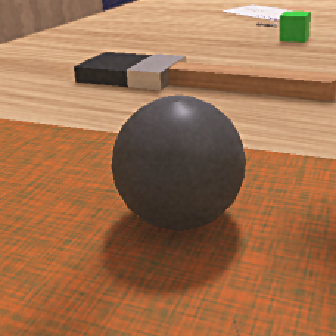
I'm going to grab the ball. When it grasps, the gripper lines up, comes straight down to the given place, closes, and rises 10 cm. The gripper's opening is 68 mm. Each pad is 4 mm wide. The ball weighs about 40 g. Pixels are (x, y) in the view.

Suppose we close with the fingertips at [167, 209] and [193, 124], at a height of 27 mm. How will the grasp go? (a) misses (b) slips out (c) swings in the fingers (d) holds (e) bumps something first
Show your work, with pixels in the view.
Way in: clear.
The fingers overlap it by 24 mm from their tips.
Width at the pads: 50 mm
Once gripped, the pads press on it about 15° from head-on.
Weight: about 40 g
Center of mass: [178, 162], 2 mm horizontally from the middle of where it's gripped
The pads can hold that.
Answer: d
